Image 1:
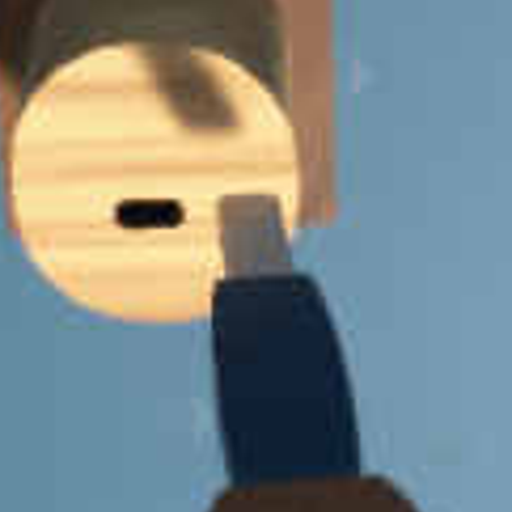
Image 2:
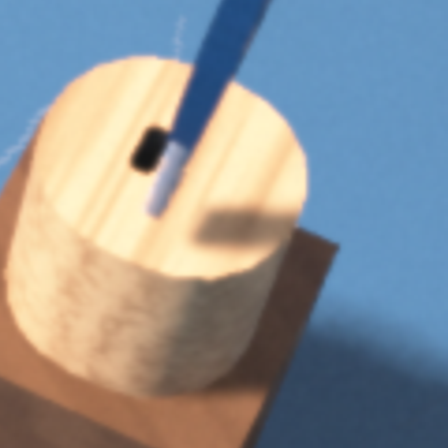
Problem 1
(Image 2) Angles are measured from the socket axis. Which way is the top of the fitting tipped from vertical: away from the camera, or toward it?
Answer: toward
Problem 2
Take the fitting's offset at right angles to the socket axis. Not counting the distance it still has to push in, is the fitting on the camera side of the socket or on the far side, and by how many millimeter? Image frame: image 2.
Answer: On the camera side, 8.3 mm.
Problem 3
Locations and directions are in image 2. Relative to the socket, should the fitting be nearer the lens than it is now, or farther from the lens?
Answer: Farther
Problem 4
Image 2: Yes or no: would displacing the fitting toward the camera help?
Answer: No
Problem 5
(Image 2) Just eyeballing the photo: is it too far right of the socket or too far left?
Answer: It's too far right.
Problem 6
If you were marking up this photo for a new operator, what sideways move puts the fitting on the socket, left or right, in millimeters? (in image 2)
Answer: Left, 2.2 mm
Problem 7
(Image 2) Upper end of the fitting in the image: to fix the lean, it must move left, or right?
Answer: left
